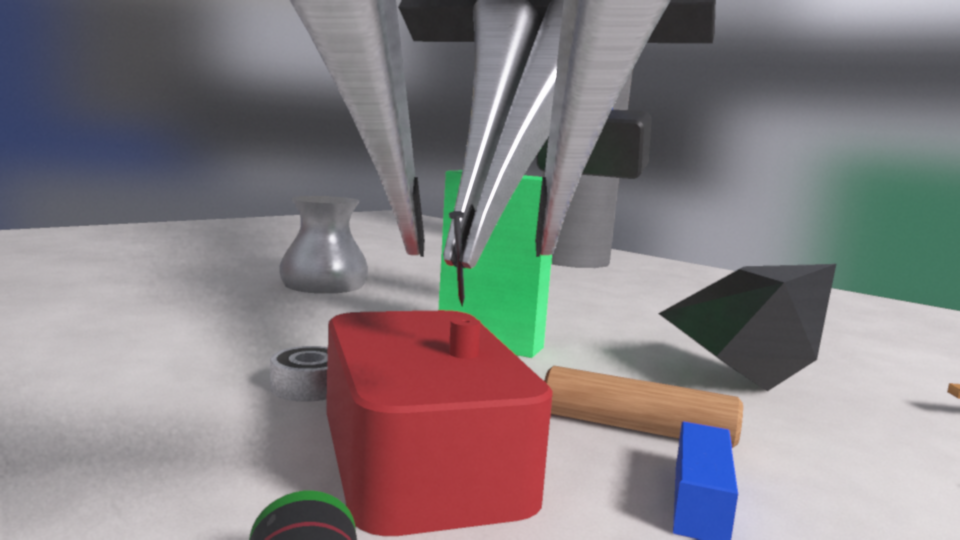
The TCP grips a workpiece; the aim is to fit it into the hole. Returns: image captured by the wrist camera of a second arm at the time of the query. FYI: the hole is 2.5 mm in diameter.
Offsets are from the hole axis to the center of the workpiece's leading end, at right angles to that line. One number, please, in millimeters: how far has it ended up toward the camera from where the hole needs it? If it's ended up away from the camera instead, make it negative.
-2 mm

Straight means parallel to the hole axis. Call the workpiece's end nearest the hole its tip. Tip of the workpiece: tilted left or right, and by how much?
Right by 6°

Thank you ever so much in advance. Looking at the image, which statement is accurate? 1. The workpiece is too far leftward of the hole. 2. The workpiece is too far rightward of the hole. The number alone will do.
1

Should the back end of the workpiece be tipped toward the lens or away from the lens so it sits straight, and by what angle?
Away from the lens, 14°
